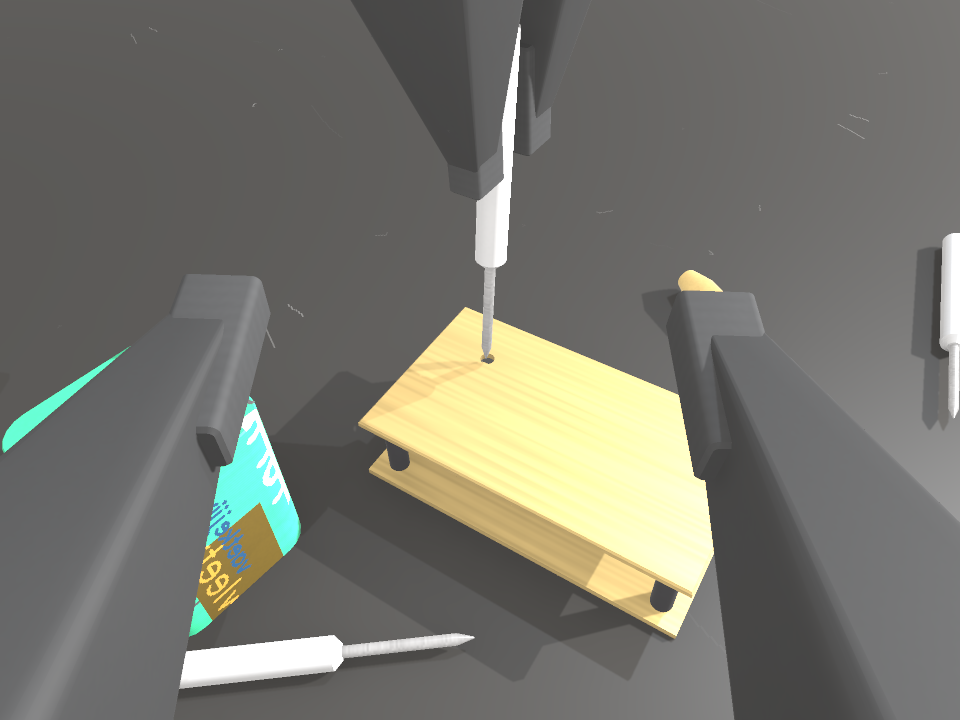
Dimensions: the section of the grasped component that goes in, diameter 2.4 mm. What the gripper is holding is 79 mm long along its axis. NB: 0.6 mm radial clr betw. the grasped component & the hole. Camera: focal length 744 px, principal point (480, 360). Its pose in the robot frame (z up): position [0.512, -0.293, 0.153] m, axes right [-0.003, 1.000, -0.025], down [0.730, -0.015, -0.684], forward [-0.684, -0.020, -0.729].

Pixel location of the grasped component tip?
(486, 358)
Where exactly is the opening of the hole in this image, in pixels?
(487, 358)
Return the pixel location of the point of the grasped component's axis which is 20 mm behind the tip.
(489, 290)
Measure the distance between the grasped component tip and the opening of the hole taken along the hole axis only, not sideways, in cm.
0.12
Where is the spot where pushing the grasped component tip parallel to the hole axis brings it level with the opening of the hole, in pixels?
(486, 361)
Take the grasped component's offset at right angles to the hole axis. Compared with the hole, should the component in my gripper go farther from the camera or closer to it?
It should go farther from the camera.
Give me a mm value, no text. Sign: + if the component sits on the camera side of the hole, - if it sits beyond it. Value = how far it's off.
0.9
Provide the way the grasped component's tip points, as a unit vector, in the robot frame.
[0.11, -0.05, -0.99]
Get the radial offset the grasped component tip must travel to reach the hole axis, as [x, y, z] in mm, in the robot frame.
[-0.9, 0.3, 0.0]
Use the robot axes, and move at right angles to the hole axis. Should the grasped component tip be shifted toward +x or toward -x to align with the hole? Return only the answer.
-x
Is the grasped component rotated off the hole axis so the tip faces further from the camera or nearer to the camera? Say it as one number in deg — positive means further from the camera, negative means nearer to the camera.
-6
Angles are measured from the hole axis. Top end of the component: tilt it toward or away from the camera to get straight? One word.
toward
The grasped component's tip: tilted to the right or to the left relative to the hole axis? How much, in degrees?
3 deg left
